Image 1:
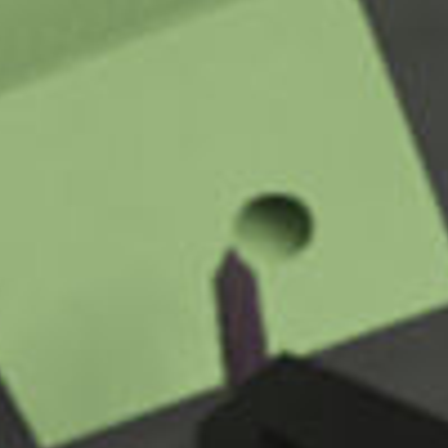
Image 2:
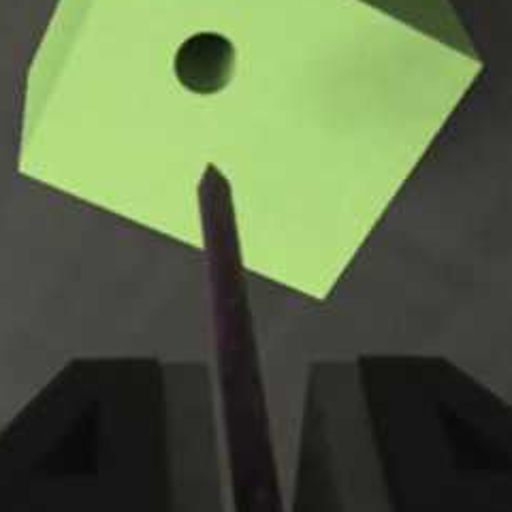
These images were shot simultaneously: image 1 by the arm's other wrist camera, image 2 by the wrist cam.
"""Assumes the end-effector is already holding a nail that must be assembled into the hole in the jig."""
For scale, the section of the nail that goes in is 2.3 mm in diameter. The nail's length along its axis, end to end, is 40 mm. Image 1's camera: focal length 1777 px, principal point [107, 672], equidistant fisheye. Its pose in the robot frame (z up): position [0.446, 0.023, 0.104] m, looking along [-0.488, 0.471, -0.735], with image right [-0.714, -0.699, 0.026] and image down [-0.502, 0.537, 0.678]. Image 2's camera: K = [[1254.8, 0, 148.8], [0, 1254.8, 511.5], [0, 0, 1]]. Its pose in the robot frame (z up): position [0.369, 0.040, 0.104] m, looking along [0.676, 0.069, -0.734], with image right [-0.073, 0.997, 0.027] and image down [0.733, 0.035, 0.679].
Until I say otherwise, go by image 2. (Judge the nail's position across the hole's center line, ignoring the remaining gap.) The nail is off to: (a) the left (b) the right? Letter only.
a
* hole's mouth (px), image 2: [206, 63]
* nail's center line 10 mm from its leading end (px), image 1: [244, 351]
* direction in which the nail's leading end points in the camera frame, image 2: [-0.03, -0.69, 0.72]
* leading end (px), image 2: [210, 164]
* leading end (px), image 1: [230, 248]

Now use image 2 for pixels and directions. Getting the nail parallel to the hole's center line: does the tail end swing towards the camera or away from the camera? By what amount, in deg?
towards, 1°
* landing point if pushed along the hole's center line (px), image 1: [219, 185]
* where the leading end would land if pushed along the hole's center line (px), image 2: [204, 118]

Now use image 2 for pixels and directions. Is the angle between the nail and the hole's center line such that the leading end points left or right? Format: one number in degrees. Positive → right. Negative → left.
0
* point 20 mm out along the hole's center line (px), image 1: [318, 435]

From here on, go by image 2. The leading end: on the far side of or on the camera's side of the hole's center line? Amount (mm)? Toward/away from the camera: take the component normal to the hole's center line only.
far side, 4 mm

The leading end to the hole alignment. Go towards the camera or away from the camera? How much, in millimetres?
towards, 4 mm
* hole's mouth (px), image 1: [273, 228]
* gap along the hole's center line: 7 mm
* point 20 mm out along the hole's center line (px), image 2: [226, 205]
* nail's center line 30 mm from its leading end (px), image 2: [250, 450]
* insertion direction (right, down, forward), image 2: [-0.03, -0.68, 0.73]

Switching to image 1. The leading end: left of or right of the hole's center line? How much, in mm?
left, 2 mm

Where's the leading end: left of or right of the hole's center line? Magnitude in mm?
left, 2 mm

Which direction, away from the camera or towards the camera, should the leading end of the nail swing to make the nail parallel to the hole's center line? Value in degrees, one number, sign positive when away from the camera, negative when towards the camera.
0

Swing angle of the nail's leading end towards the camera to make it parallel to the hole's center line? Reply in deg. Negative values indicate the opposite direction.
0
